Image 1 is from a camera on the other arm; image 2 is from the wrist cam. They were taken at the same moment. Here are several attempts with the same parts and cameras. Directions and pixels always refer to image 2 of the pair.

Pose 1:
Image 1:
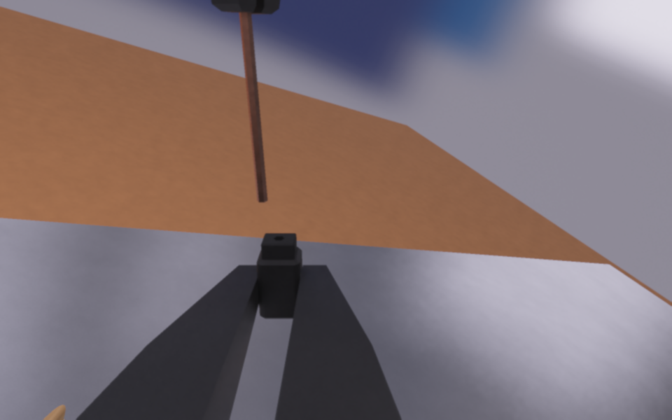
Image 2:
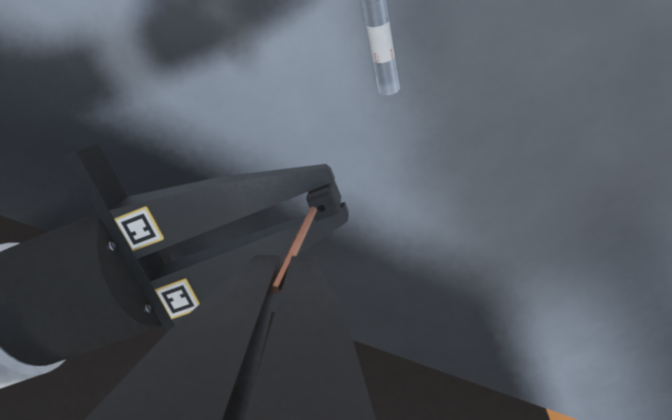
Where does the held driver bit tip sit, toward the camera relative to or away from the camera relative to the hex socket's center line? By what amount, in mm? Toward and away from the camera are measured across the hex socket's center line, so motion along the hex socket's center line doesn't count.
Toward, 2.7 mm
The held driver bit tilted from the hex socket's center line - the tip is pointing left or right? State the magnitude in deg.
Right, 3.2°
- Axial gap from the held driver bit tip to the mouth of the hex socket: 11.8 mm

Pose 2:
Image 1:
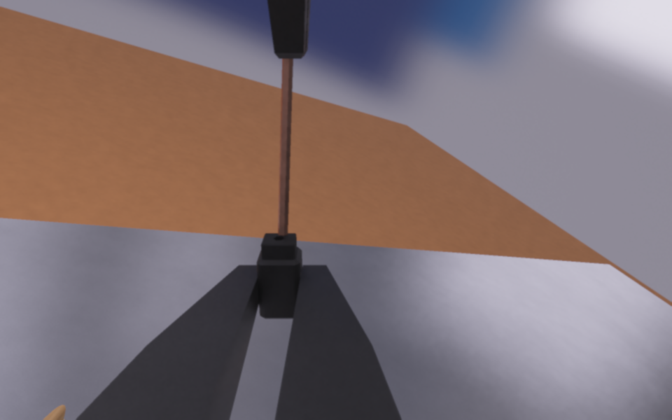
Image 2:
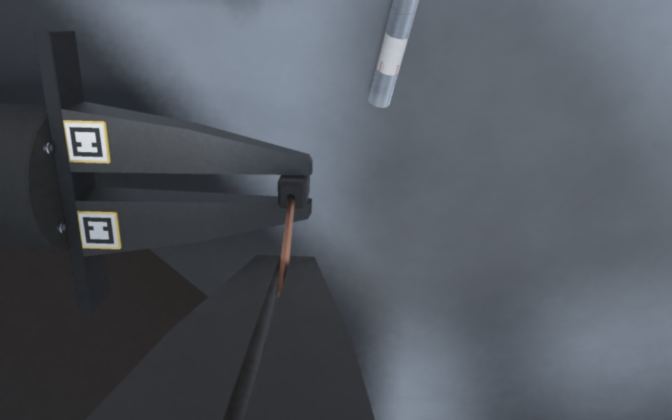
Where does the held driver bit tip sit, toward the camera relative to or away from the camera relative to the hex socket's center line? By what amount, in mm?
Away, 1.0 mm
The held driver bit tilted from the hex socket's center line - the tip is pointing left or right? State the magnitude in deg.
Left, 4.4°
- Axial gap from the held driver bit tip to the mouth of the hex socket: 1.1 mm

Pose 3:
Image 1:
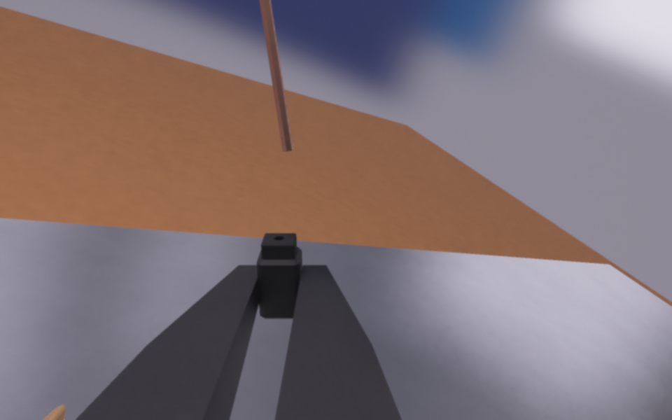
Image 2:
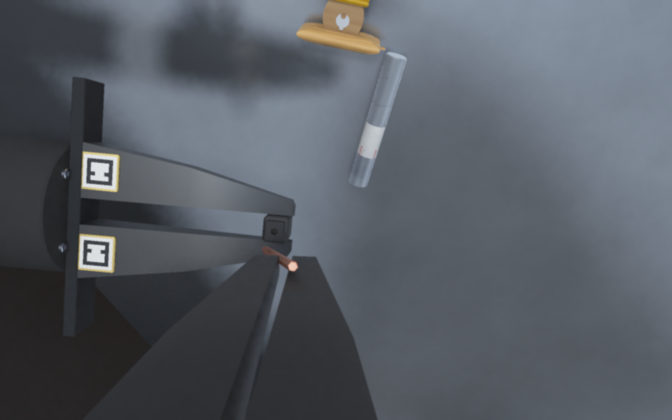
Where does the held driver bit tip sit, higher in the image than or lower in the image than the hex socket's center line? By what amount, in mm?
Lower, 3.5 mm
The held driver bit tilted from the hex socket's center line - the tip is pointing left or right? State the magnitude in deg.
Left, 14.2°
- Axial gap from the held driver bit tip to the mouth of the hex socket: 26.0 mm
